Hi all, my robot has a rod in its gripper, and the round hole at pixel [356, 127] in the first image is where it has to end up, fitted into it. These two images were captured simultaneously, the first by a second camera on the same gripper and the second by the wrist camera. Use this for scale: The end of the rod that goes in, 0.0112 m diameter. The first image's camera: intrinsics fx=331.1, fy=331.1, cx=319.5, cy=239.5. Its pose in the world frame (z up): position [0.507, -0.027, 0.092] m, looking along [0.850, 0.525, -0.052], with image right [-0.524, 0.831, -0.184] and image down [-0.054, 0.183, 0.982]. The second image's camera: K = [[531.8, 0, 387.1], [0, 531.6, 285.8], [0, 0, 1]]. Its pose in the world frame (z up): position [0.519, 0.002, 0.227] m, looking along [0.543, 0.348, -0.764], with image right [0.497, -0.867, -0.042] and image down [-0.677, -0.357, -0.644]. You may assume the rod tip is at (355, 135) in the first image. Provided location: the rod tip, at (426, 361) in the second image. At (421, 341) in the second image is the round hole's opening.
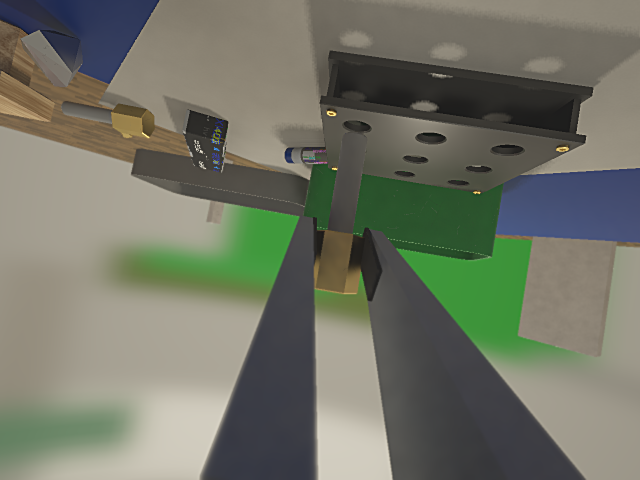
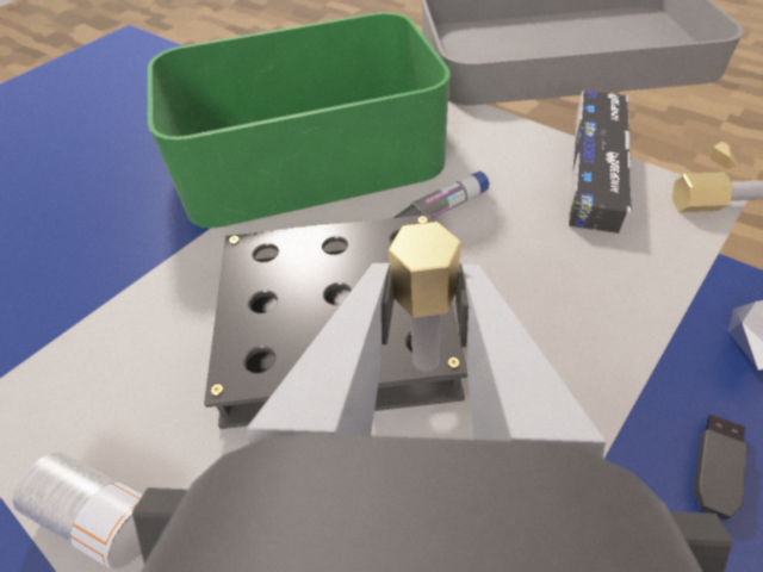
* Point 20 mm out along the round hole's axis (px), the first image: (349, 165)
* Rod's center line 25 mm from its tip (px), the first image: (346, 190)
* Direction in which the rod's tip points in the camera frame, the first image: [0.16, -0.99, 0.05]
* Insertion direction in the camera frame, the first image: [0.18, -0.98, 0.05]
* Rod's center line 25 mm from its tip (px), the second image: (425, 326)
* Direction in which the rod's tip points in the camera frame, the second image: [0.06, 0.65, 0.76]
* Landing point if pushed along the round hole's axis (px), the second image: (426, 375)
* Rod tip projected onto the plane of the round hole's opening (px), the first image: (359, 111)
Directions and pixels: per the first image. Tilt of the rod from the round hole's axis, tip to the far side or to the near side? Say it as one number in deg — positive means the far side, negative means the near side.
0
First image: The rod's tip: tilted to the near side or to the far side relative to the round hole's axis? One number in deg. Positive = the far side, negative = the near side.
0
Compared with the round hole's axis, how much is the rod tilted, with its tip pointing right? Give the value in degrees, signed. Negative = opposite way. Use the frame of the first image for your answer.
-1
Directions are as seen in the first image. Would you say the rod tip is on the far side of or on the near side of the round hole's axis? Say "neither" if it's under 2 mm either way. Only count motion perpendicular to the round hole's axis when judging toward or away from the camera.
Near side
